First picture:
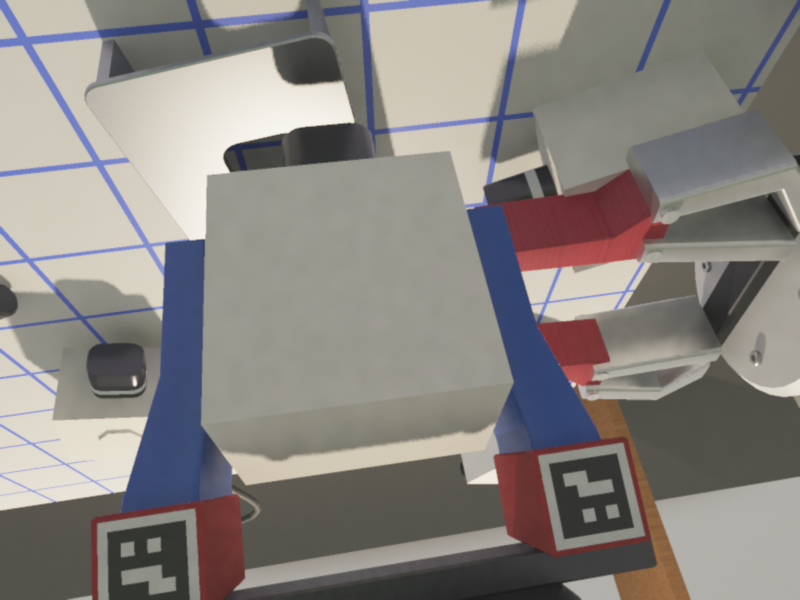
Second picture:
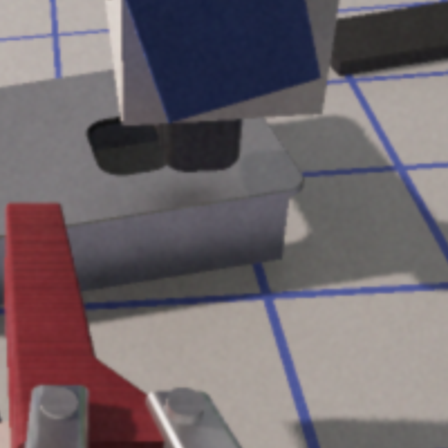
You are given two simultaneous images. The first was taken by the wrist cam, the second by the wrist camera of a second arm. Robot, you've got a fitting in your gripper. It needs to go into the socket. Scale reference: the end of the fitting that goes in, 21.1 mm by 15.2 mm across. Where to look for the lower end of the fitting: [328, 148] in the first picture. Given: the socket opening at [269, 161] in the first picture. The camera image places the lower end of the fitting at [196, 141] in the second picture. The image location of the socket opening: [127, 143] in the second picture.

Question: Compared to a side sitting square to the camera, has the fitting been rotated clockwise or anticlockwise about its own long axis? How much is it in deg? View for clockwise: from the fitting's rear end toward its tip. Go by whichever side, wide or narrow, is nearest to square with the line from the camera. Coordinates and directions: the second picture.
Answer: 9° anticlockwise
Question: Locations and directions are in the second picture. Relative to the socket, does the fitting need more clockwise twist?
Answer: No.
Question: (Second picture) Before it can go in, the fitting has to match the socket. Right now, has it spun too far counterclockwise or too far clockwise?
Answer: clockwise
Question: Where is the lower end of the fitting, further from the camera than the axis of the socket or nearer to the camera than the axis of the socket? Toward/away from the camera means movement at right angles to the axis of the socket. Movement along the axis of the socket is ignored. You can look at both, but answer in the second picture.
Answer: Nearer
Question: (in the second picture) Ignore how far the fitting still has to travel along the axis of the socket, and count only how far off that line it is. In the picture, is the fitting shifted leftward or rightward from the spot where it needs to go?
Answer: It's shifted rightward.
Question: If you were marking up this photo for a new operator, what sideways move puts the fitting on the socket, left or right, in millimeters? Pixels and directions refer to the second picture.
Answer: Left, 14.4 mm
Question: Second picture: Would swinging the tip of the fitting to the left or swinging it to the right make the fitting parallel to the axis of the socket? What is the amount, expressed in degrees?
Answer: 0°
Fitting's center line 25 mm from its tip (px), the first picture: [338, 230]
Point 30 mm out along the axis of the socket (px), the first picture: [275, 253]
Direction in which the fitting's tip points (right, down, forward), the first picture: [-0.15, -0.84, 0.52]
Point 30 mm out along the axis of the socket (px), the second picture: [125, 25]
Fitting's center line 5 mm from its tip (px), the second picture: [197, 121]
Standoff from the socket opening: 10.5 mm
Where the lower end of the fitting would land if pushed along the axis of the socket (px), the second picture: [194, 182]
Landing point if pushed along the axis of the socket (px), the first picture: [323, 117]
